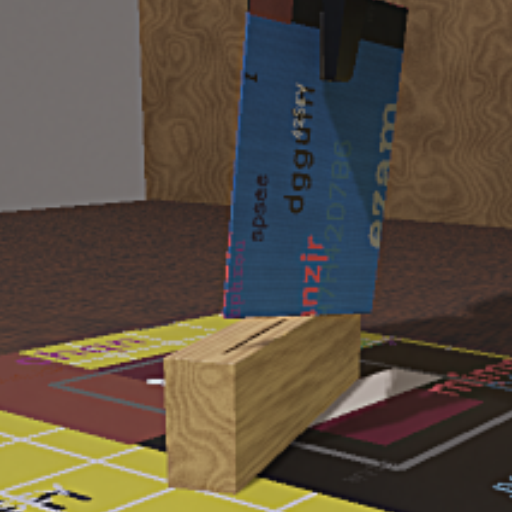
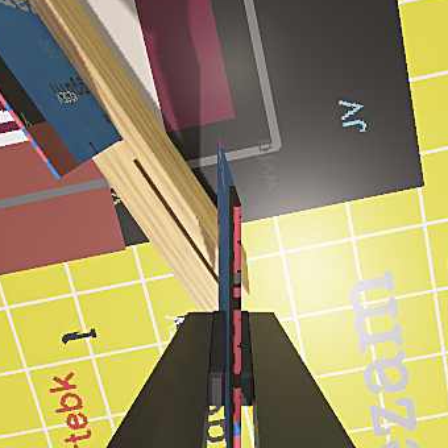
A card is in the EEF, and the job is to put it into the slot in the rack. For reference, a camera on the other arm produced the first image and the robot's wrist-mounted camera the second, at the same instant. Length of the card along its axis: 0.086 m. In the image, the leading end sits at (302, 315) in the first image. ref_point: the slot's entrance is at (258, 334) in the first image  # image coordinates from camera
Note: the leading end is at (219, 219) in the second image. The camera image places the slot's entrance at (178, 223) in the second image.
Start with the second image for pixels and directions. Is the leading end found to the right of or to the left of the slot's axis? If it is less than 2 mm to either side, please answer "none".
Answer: Right
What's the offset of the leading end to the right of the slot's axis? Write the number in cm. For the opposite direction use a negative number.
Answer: +1.34
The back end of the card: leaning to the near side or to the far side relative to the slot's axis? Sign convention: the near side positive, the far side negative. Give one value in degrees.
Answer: +5
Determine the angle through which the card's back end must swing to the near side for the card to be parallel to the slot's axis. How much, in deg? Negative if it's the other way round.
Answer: -5
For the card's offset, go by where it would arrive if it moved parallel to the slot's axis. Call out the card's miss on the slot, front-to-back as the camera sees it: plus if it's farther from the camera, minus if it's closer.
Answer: -7.1 mm
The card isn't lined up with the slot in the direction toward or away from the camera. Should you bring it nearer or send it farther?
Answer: Farther
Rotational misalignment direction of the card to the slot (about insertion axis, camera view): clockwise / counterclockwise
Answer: clockwise
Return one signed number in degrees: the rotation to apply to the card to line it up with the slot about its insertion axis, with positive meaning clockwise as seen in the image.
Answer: -33
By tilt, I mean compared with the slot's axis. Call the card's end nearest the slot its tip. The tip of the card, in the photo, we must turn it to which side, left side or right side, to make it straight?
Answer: right
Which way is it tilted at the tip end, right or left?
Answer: left
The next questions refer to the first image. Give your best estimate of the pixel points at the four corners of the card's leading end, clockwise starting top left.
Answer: (226, 318), (366, 313), (368, 313), (228, 319)
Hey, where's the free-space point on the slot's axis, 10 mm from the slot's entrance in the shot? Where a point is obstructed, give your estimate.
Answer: (258, 299)
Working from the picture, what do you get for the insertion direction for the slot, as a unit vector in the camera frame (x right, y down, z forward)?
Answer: [-0.05, 0.95, 0.29]
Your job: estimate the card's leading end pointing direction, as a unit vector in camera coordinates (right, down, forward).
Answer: [-0.14, 0.95, 0.27]
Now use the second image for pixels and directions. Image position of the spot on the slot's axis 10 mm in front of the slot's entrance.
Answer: (174, 234)
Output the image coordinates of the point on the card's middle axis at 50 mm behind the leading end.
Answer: (225, 286)
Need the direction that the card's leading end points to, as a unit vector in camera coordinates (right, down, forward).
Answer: [-0.06, -0.08, 1.00]
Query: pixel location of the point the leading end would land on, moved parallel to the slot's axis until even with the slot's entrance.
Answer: (219, 212)
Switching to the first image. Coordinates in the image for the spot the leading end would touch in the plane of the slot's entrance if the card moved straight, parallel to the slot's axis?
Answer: (301, 341)
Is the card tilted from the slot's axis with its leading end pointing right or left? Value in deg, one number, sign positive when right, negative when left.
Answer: -5
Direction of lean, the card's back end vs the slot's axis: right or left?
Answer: Right
